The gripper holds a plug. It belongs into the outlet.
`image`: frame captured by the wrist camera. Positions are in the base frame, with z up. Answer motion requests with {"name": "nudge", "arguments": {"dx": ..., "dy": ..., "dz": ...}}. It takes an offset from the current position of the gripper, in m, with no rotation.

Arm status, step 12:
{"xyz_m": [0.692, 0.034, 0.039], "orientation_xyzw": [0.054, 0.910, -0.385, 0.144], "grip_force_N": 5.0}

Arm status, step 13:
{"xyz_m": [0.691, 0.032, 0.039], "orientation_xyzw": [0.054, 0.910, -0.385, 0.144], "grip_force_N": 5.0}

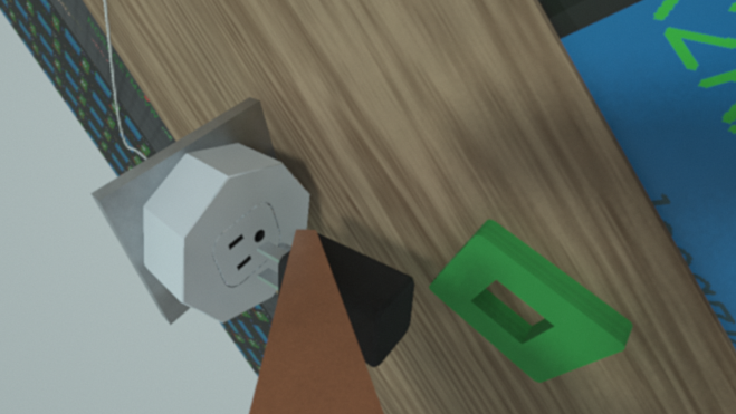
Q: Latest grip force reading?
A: 5.0 N
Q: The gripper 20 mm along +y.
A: {"name": "nudge", "arguments": {"dx": 0.000, "dy": 0.020, "dz": 0.000}}
